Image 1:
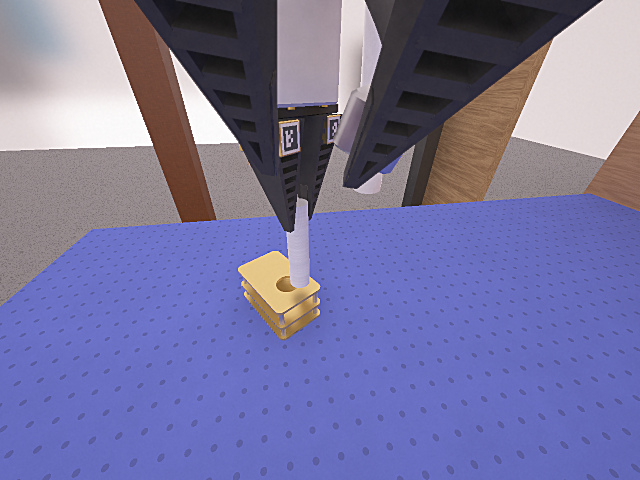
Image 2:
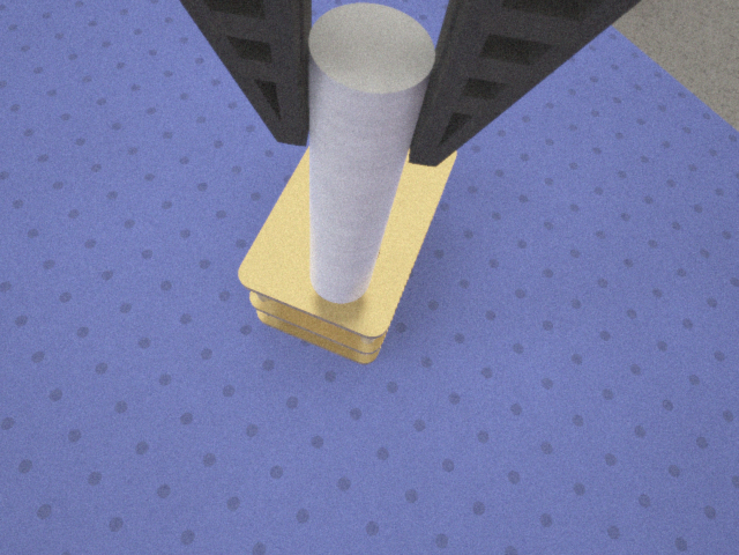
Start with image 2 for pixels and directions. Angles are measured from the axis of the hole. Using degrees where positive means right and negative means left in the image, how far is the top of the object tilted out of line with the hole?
3°
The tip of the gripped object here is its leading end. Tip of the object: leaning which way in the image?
Left
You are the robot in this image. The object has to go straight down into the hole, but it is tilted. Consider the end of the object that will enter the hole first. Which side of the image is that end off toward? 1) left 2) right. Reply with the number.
1
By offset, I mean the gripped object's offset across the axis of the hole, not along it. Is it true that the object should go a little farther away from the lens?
Yes
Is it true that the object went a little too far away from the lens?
No
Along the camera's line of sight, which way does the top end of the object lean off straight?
Away from the camera
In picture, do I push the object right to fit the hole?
Yes
